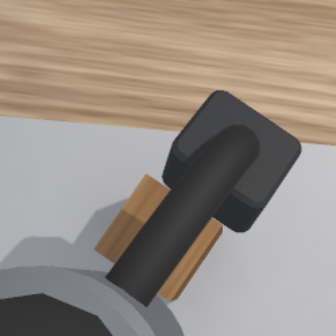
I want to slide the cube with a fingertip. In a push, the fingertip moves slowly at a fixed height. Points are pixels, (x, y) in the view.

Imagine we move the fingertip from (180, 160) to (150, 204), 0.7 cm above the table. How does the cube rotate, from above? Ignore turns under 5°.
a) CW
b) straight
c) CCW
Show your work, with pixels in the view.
In the view, it goes mostly down.
The center of mass is at (162, 240).
The push's line passes left of the center of mass.
Pushing down, left of the center of mass, turns it counterclockwise.
Answer: c
